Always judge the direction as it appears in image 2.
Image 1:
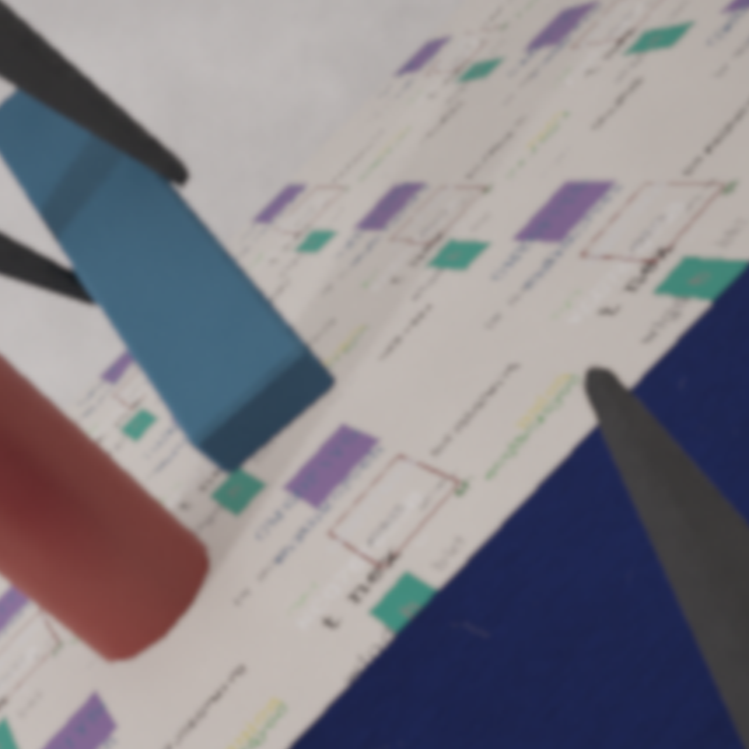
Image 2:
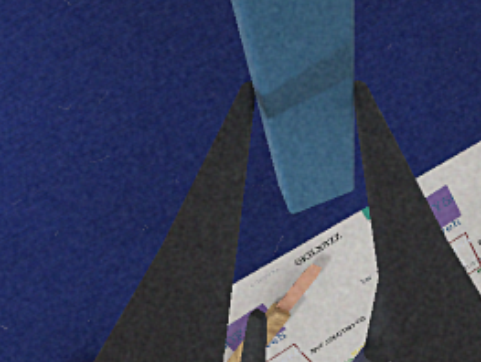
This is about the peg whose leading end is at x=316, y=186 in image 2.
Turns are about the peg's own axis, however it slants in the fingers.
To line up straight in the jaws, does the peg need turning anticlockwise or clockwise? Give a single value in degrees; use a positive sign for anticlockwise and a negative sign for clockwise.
-20
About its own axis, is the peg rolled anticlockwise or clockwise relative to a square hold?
Anticlockwise
